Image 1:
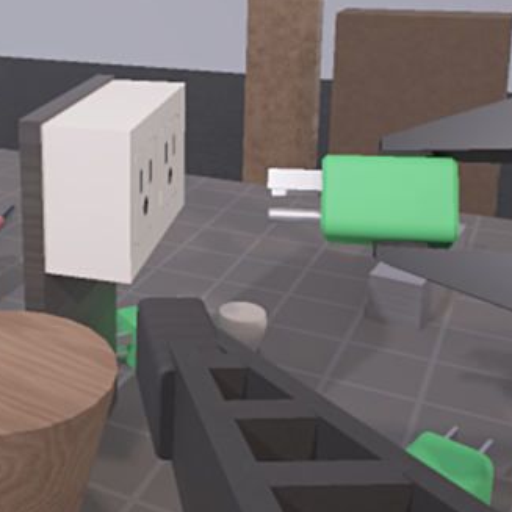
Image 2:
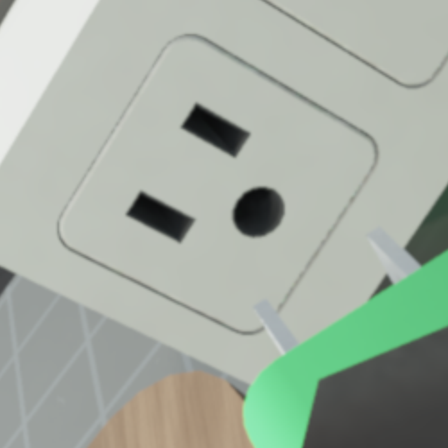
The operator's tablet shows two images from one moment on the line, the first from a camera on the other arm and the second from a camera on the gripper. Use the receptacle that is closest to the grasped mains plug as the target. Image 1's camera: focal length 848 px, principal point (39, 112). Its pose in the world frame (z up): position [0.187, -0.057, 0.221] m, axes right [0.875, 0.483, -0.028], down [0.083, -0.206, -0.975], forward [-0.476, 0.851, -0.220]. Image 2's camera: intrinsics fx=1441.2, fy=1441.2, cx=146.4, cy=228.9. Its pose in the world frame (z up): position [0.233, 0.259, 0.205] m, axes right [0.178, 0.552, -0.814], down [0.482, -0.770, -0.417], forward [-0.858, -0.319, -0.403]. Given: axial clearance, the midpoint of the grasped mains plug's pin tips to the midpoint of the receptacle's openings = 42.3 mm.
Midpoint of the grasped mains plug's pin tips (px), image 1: (269, 197)
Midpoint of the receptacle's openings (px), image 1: (145, 189)
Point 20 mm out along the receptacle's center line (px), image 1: (202, 195)
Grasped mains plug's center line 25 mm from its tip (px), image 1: (348, 200)
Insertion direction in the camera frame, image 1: [-0.93, -0.06, 0.36]
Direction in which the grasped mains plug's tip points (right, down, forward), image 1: [-0.93, -0.01, 0.36]
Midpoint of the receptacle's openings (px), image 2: (221, 192)
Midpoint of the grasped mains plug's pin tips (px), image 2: (352, 329)
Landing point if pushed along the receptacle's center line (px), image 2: (223, 178)
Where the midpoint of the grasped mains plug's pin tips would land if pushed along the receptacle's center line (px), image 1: (147, 186)
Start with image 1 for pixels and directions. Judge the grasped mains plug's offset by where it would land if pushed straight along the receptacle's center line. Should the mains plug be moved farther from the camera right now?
No
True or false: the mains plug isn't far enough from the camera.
False
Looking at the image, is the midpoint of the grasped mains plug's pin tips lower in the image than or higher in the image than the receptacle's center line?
Higher
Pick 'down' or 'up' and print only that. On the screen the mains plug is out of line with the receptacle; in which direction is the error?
up
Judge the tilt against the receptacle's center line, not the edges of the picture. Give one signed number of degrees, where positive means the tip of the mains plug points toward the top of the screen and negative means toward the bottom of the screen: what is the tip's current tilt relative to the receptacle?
-2.8
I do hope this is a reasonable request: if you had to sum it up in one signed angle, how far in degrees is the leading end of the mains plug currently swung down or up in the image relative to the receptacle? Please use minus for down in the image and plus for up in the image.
-2.8°
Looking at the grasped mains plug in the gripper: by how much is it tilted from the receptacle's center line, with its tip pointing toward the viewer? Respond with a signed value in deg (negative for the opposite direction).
-0.3
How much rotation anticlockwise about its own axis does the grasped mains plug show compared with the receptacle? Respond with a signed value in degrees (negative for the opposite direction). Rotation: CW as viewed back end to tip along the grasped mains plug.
-27.5
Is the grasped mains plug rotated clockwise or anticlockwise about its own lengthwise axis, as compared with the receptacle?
Clockwise
